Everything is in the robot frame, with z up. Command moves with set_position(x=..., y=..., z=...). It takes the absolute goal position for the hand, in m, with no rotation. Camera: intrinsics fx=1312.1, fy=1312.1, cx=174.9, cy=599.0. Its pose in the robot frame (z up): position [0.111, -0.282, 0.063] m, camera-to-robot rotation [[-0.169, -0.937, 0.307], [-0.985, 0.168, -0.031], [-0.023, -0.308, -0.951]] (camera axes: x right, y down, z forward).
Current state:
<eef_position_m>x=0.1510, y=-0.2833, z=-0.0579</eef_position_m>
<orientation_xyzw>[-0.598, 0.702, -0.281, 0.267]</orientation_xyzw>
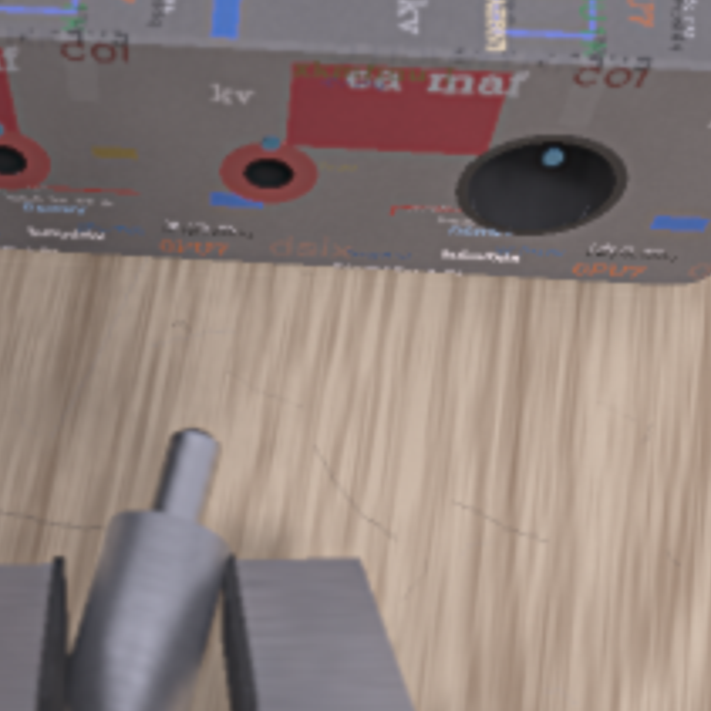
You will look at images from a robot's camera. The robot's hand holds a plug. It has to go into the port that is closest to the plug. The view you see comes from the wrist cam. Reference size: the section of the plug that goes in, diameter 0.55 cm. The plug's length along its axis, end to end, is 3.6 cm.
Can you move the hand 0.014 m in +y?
set_position(x=0.1510, y=-0.2693, z=-0.0579)
